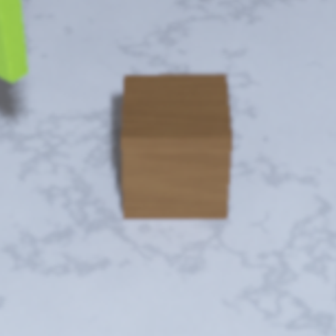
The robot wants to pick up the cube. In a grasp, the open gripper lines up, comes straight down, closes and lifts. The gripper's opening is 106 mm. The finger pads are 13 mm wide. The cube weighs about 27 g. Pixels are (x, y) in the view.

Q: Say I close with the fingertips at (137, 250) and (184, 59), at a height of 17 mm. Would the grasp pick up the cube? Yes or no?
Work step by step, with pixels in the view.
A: Way in: clear.
The fingers overlap it by 19 mm from their tips.
Width at the pads: 36 mm
Once gripped, the pads press on it about 5° from head-on.
Weight: about 27 g
Center of mass: (175, 146), 4 mm horizontally from the middle of where it's gripped
The pads can hold that.
Answer: Yes
